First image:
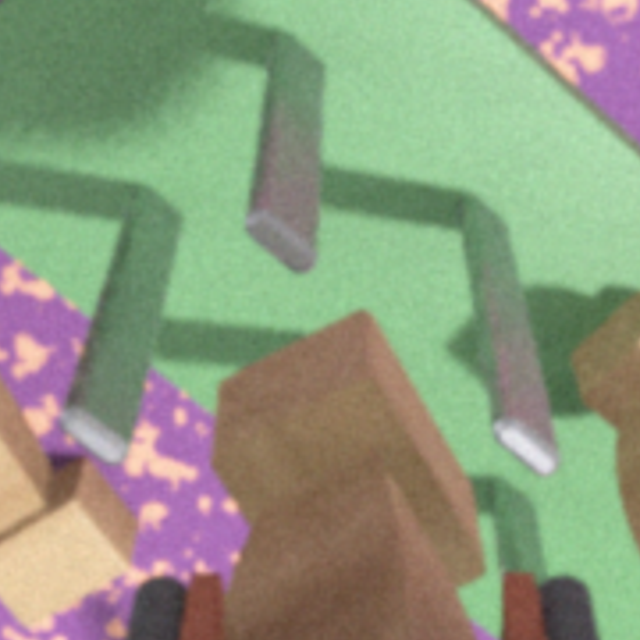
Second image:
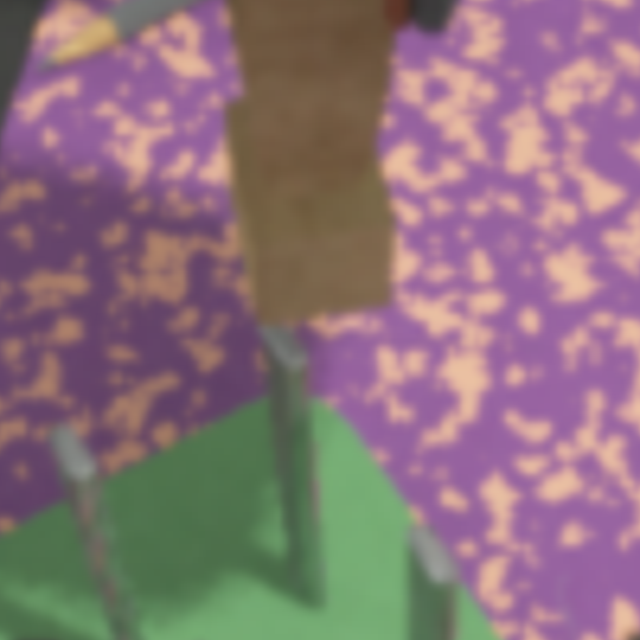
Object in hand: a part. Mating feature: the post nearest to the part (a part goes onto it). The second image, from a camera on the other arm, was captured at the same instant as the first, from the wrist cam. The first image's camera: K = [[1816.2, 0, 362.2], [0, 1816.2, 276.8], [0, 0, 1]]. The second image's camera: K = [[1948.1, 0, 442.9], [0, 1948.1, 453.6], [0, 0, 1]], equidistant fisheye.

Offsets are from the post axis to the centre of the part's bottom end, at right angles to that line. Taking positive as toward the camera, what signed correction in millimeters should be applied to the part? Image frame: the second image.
-7.6 mm
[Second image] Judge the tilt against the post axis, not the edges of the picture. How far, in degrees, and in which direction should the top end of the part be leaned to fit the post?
2° to the left
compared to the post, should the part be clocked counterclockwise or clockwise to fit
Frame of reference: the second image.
counterclockwise
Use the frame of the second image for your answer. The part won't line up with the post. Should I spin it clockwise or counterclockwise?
Spin it 19° counterclockwise.
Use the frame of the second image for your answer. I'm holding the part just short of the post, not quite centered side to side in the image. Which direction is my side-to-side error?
Rightward.
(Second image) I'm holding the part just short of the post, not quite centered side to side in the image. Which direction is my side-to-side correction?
Leftward.
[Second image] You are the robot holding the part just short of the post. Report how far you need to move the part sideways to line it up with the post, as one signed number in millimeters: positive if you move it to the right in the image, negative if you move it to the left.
-3.6 mm
